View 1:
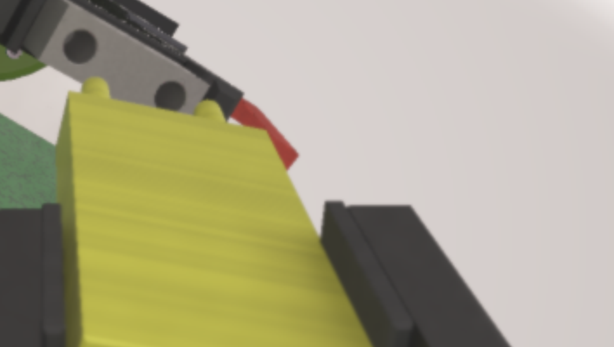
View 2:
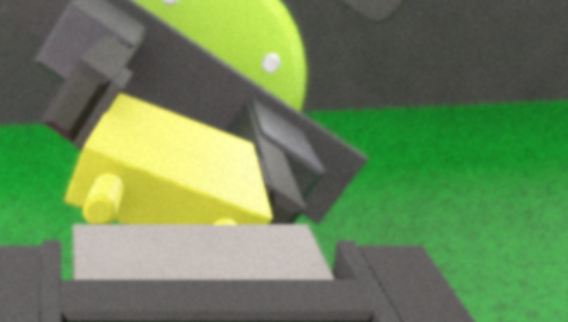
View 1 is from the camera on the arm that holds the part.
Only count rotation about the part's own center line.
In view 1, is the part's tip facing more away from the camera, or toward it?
away
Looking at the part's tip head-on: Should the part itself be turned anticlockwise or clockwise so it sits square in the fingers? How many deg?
clockwise, 13°
